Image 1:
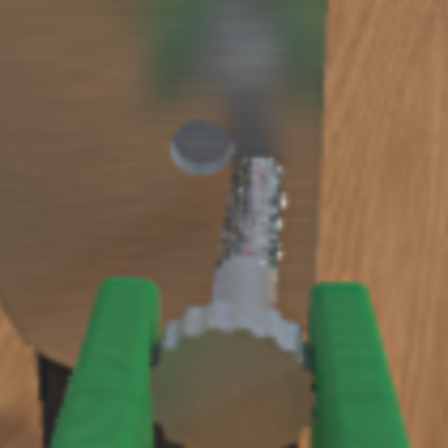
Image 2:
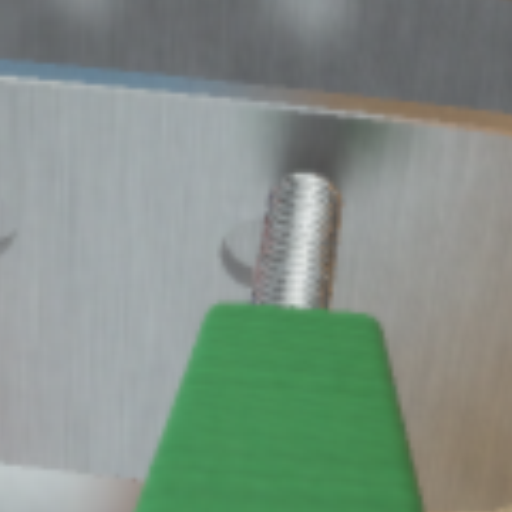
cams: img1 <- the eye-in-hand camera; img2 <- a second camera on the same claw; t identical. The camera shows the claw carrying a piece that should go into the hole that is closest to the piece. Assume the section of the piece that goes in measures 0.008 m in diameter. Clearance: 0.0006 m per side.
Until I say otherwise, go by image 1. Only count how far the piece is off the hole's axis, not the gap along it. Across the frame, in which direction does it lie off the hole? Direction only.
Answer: right
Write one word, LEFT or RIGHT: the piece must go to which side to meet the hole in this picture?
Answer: LEFT
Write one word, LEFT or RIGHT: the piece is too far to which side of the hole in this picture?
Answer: RIGHT
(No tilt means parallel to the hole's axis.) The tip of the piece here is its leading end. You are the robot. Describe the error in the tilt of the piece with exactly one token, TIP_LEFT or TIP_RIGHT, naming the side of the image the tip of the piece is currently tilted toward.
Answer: TIP_RIGHT
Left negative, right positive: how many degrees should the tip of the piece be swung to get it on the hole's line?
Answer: -4°
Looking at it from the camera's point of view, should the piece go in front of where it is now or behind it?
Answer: front
